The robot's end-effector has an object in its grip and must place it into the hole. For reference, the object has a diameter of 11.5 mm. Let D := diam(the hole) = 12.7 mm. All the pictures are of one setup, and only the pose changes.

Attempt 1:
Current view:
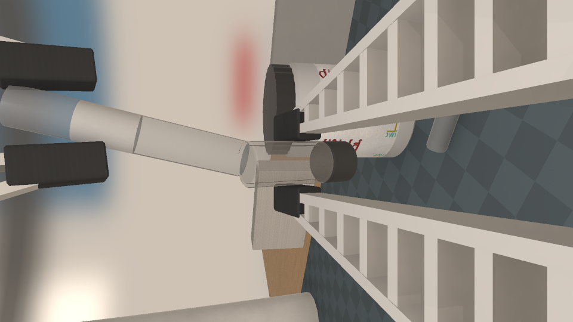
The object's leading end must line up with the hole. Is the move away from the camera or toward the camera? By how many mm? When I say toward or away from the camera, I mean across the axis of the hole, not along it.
away, 4 mm

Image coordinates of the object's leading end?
(244, 159)

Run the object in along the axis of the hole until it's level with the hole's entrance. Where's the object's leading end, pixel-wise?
(251, 159)

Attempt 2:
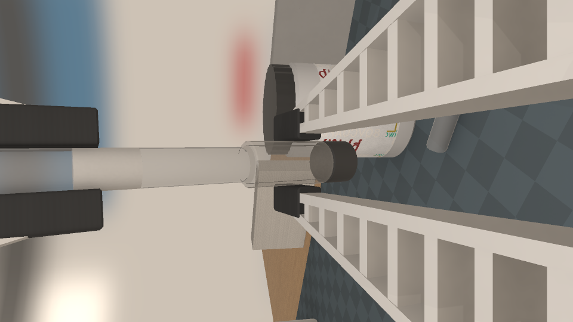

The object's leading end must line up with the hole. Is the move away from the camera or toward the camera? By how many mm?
0 mm

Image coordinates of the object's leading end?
(243, 164)

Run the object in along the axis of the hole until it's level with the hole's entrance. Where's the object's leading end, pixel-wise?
(246, 164)

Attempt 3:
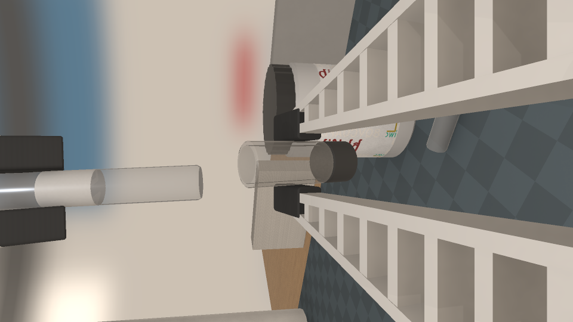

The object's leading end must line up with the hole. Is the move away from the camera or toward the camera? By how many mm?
toward, 8 mm

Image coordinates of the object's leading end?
(200, 182)

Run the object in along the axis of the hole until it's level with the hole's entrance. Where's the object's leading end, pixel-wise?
(238, 180)

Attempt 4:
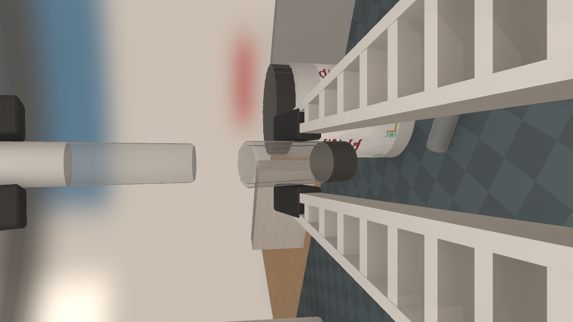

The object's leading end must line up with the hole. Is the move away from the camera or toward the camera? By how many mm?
away, 4 mm

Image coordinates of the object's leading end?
(194, 163)

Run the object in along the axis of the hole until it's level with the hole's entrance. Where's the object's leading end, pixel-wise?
(252, 161)

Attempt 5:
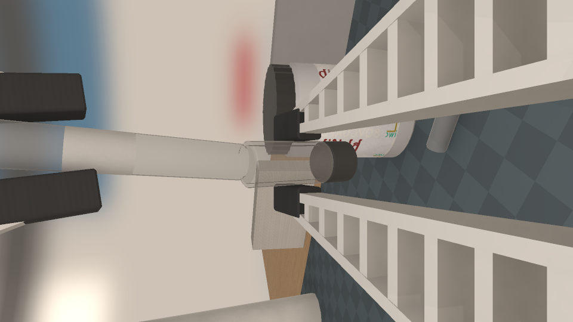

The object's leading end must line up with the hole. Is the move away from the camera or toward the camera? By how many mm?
away, 4 mm

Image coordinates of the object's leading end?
(242, 162)

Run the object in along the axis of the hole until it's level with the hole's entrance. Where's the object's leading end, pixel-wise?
(252, 161)

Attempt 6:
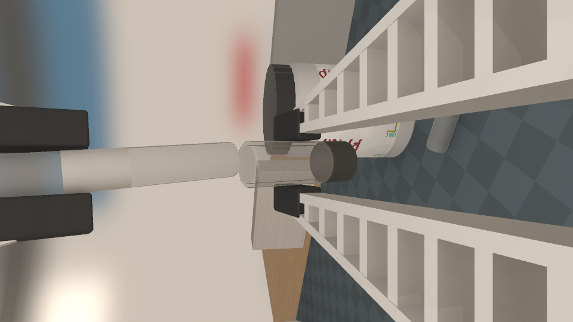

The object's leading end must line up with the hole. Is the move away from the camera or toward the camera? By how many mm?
toward, 3 mm

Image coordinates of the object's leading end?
(233, 159)

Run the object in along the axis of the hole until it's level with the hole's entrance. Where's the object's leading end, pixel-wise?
(243, 158)

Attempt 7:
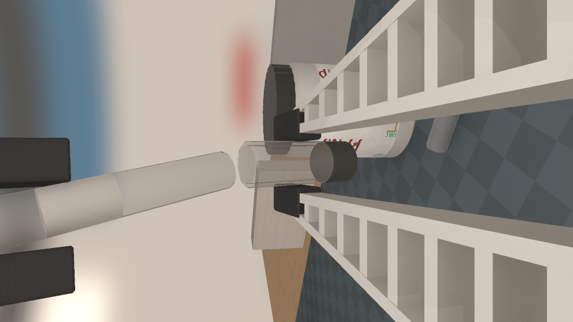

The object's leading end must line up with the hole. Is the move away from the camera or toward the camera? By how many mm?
away, 5 mm

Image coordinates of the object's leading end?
(226, 169)

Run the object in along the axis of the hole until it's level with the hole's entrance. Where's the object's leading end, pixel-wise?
(253, 168)

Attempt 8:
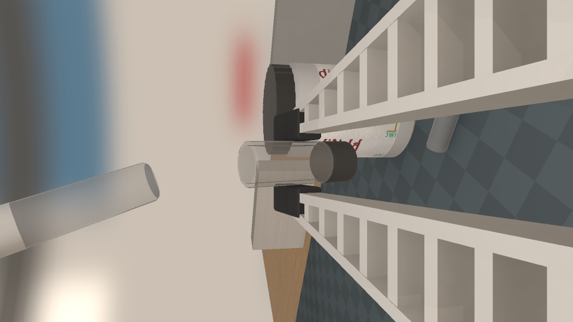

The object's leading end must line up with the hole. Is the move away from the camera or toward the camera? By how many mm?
away, 1 mm

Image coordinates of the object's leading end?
(151, 180)

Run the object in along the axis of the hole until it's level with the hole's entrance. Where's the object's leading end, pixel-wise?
(248, 175)
